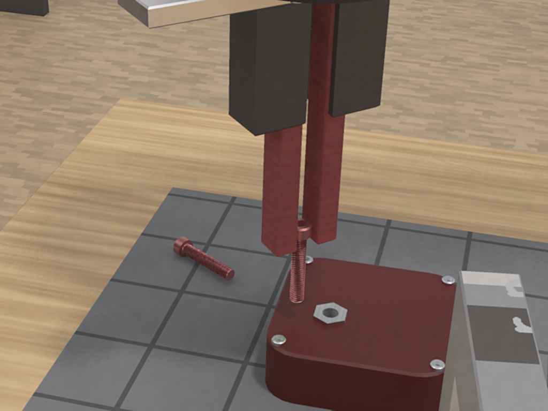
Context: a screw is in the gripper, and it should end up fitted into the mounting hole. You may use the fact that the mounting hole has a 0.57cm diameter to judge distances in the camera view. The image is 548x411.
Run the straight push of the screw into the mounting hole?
No. Shift the screw 12.0 mm to the right and 2.0 mm away from the viewer. Then slide it straight in.
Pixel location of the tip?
(296, 299)
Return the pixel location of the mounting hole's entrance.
(330, 312)
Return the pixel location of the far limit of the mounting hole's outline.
(330, 307)
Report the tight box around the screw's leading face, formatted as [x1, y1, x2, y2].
[289, 295, 303, 303]
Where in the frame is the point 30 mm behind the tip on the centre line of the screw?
(300, 225)
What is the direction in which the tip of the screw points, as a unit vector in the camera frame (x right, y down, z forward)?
[-0.03, 0.86, 0.51]
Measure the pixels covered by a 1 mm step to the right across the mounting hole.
2.9
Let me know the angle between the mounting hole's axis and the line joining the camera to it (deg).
54°
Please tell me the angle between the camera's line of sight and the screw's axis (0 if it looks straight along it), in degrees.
54°
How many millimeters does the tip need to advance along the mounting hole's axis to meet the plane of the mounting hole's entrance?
6.4 mm
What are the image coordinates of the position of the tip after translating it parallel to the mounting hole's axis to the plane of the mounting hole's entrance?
(295, 314)
